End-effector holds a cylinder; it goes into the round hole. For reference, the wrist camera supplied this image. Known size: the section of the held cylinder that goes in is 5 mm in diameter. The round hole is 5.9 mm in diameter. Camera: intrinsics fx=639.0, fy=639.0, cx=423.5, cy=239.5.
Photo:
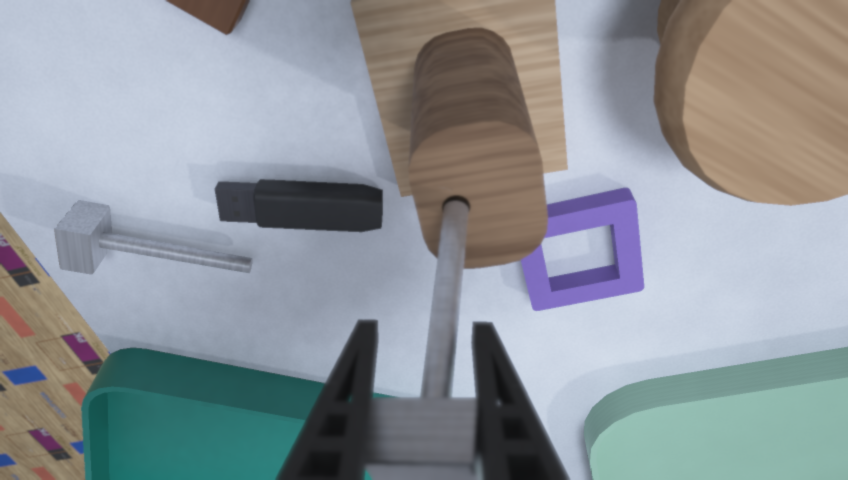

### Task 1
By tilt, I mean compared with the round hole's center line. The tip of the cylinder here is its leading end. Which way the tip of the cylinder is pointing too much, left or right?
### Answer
It points too much to the right.
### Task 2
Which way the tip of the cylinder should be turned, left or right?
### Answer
It should be turned to the left.
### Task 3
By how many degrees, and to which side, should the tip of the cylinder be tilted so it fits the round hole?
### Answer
7° to the left
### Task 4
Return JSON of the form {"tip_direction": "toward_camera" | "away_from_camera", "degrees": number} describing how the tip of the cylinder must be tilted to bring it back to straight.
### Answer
{"tip_direction": "away_from_camera", "degrees": 11}
